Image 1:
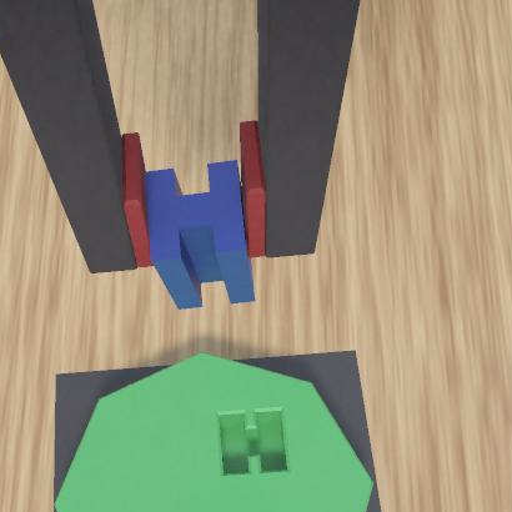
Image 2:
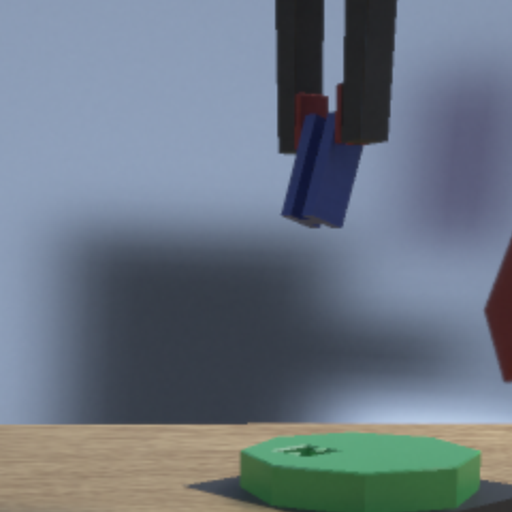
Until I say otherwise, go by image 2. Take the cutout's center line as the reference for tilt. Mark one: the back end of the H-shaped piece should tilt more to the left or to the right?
left
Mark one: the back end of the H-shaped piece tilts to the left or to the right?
right
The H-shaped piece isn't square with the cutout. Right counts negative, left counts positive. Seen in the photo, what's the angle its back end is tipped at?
-14°
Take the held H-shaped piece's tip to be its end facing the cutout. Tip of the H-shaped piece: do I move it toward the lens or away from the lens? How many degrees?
Away from the lens, 9°
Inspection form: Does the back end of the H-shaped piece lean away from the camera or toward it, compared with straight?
The back end leans 9° away from the camera.
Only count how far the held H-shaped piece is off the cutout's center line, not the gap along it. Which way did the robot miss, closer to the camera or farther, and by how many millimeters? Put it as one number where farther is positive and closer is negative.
-7 mm
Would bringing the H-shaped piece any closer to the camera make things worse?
Yes
